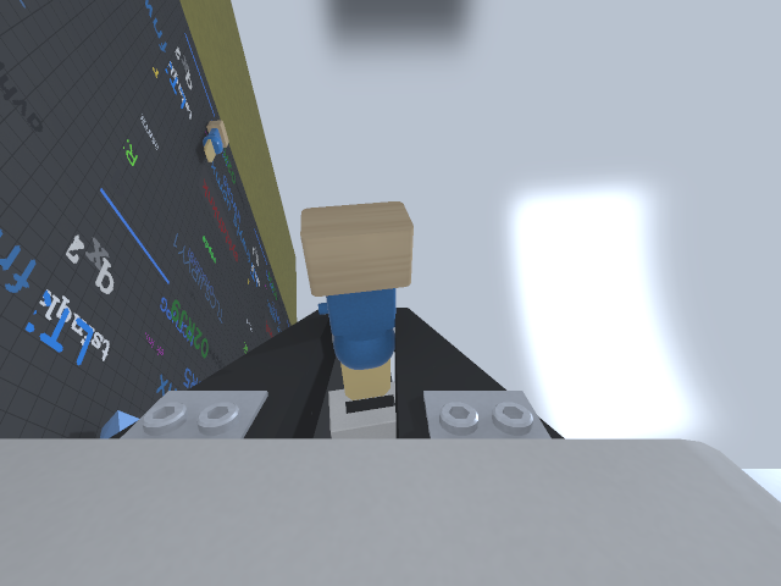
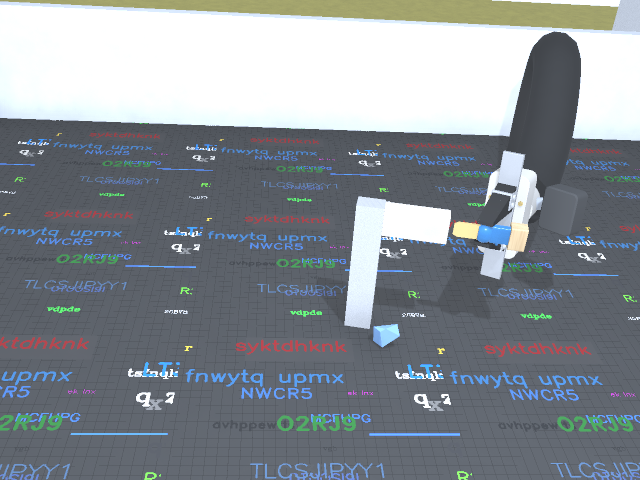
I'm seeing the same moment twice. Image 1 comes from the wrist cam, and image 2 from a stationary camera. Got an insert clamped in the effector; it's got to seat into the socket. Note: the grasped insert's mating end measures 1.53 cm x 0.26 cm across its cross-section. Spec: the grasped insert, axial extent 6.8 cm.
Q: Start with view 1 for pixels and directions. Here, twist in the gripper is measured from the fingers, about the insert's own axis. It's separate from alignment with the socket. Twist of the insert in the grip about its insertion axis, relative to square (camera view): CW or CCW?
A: CCW
